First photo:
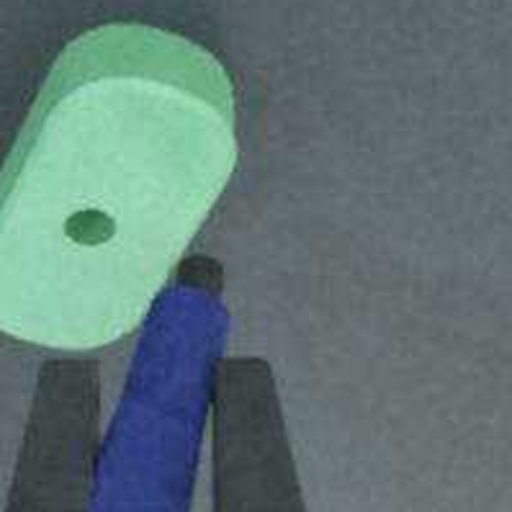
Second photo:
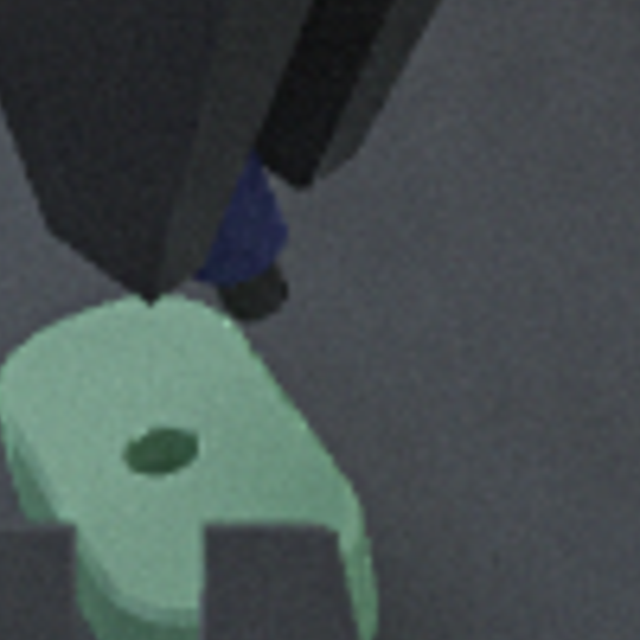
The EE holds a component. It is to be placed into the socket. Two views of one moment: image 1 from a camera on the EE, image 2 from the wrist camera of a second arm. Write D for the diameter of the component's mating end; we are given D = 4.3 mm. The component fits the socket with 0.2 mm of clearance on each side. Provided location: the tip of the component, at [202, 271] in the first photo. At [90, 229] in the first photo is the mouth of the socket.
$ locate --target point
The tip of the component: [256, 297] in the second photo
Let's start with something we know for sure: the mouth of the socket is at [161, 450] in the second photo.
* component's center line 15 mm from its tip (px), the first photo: [164, 404]
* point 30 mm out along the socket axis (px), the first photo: [74, 506]
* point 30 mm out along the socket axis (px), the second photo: [72, 49]
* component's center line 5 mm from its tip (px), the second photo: [234, 245]
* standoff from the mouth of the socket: 5 mm
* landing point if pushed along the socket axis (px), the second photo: [269, 364]
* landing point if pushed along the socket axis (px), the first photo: [201, 229]
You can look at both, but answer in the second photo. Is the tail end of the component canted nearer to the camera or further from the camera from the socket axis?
nearer
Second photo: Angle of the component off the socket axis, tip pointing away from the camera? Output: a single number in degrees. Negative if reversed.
9.1
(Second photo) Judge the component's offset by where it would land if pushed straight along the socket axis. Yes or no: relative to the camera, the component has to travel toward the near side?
Yes
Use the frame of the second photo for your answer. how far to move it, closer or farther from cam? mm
closer, 6 mm
